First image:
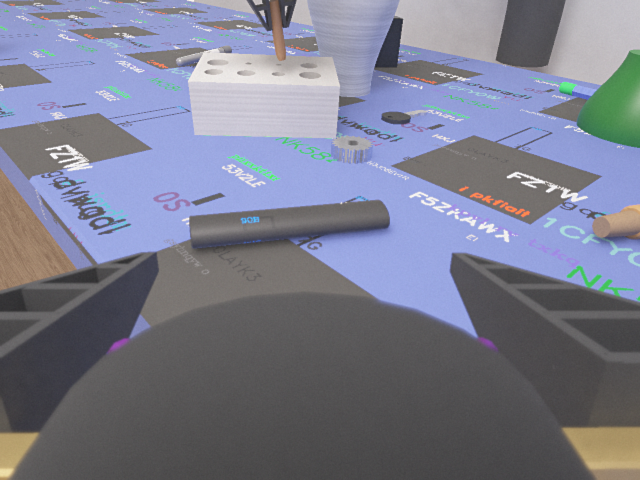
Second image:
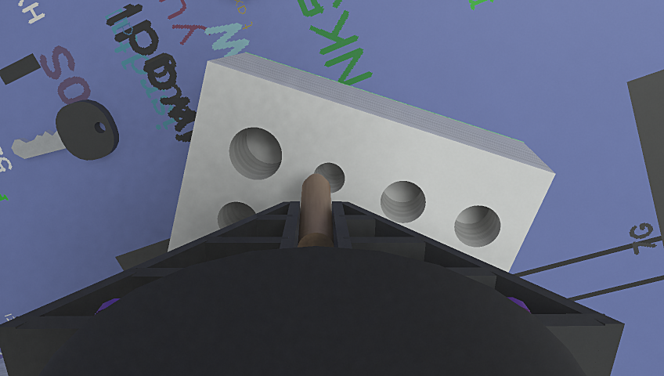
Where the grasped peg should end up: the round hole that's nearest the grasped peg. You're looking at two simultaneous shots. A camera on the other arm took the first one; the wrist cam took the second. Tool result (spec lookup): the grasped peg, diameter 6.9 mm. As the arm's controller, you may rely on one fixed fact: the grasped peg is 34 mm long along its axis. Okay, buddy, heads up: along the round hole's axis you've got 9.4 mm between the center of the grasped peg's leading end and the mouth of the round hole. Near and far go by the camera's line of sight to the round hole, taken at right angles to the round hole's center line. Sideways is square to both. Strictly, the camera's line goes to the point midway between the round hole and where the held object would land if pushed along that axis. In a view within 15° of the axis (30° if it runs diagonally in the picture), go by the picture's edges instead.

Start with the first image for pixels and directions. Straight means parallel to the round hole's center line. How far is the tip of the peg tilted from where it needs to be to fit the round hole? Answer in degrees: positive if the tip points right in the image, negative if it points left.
+9°
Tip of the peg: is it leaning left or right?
Right.
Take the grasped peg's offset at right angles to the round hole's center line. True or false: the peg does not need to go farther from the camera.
False
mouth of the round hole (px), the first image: [278, 74]
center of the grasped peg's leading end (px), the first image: [281, 59]
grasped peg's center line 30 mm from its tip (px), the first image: [273, 7]
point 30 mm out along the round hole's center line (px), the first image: [277, 24]
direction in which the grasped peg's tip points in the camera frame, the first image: [0.11, 0.80, 0.59]
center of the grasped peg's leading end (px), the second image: [316, 182]
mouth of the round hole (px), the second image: [329, 178]
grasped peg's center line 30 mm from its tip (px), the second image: [315, 239]
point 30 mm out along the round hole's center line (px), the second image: [311, 220]
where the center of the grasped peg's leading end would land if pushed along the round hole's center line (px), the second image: [321, 171]
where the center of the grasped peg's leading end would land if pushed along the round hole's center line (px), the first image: [282, 74]
